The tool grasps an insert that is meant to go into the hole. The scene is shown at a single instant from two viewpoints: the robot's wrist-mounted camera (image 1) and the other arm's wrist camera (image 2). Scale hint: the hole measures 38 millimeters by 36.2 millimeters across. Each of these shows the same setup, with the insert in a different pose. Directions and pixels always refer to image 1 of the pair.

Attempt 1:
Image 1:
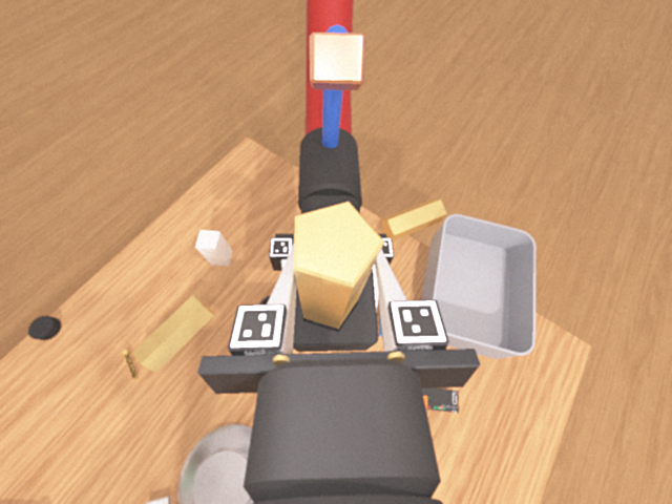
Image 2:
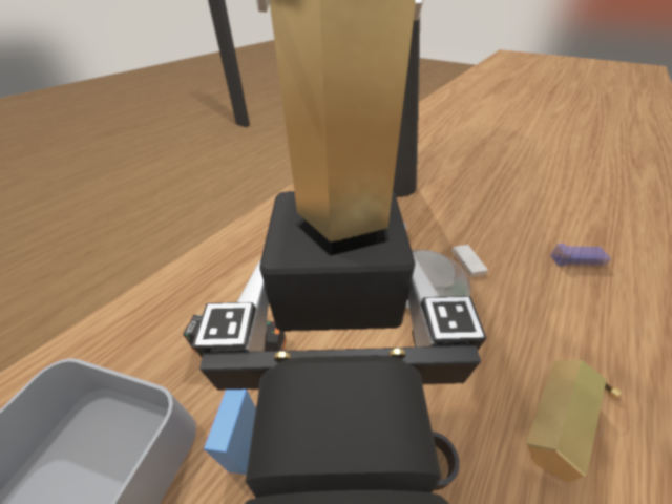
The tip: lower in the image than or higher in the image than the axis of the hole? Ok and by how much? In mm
0 mm
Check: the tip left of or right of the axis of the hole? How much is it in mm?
0 mm
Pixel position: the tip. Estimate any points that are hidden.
x=328, y=300

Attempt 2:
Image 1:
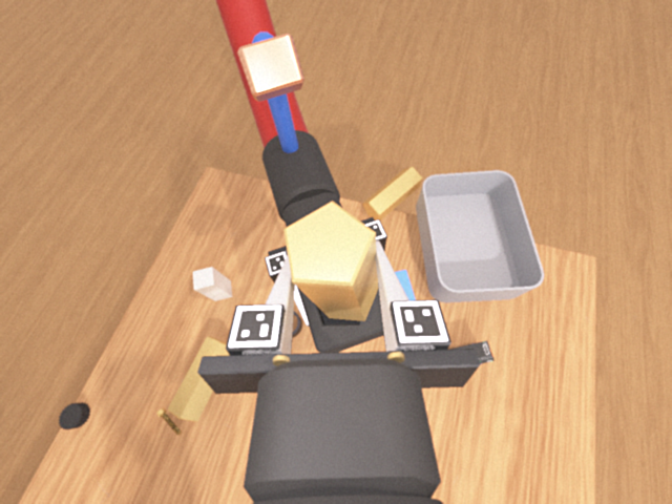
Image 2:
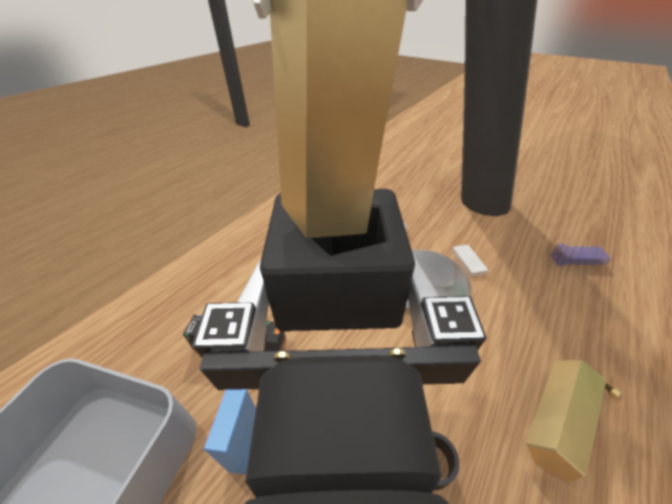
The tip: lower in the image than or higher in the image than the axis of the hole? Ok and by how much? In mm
2 mm higher
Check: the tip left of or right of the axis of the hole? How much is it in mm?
6 mm right
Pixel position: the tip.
x=349, y=295

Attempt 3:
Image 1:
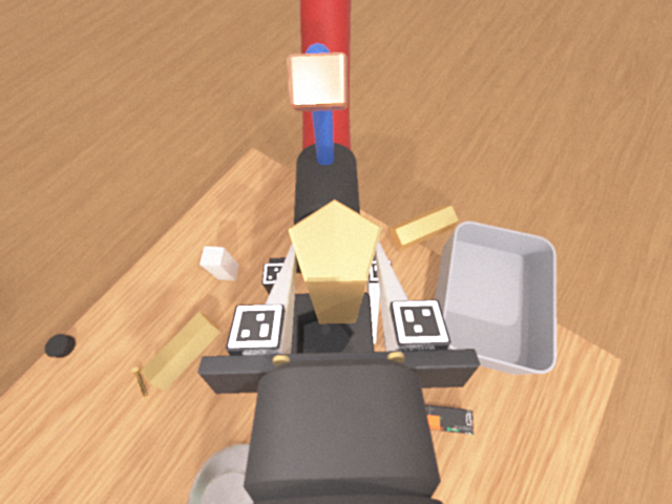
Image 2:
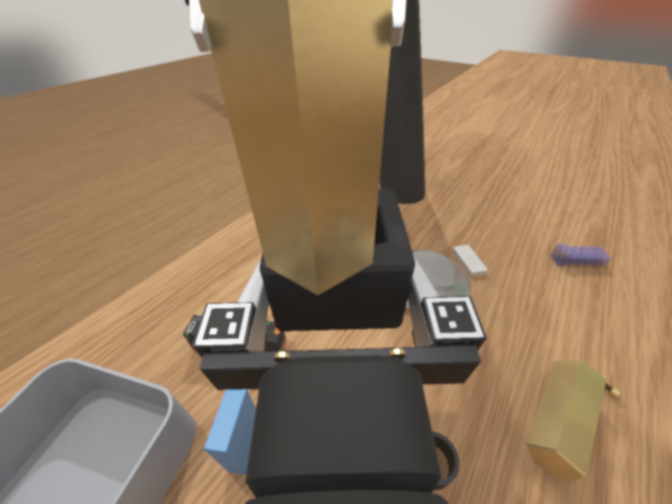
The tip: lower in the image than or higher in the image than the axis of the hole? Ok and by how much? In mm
22 mm higher
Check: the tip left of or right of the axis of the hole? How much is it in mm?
9 mm right
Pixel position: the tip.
x=337, y=299

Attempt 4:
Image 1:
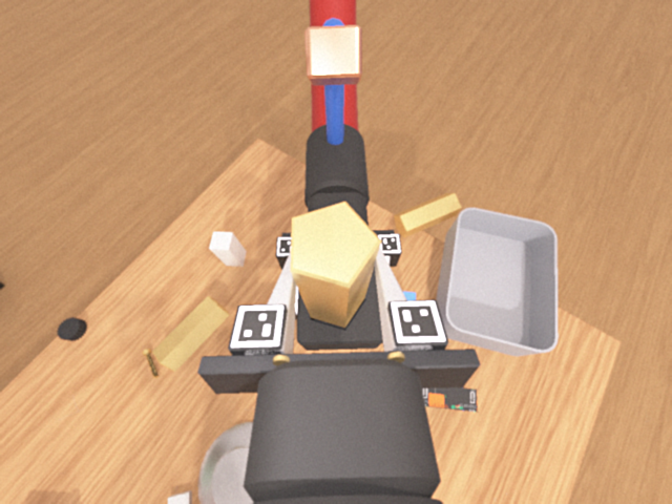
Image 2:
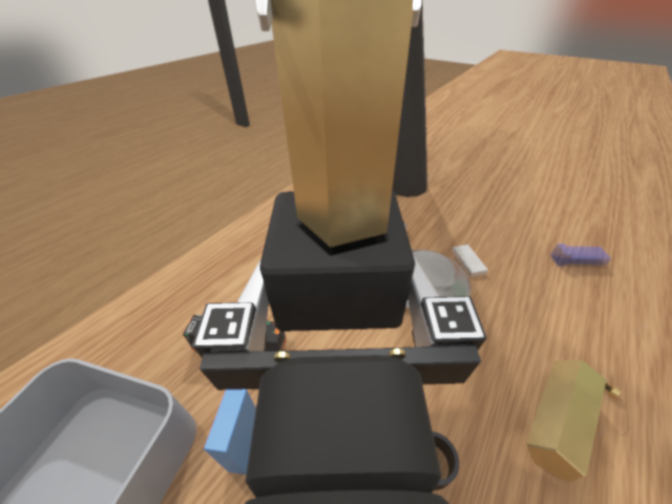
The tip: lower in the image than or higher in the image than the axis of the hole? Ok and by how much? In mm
0 mm
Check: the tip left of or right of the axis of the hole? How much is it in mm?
0 mm
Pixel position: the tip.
x=334, y=299

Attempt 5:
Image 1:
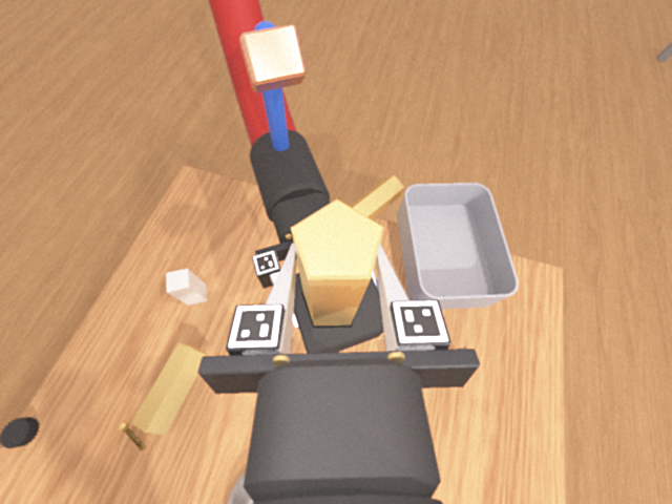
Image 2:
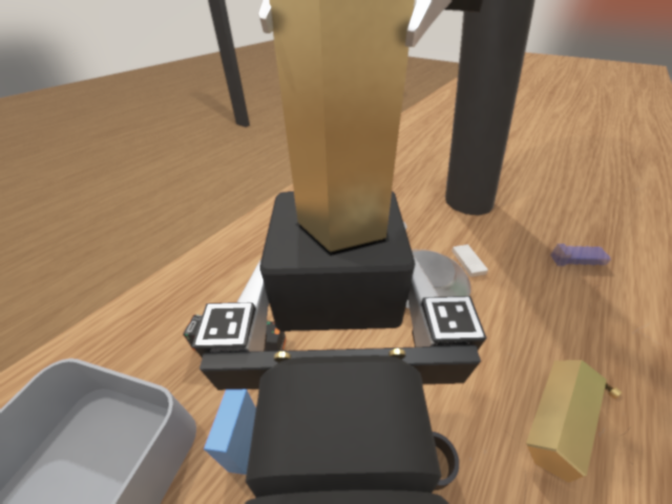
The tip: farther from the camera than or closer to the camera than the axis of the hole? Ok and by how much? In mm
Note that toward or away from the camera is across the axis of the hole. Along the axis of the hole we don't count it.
0 mm
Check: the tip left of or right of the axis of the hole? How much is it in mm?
0 mm
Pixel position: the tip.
x=331, y=301
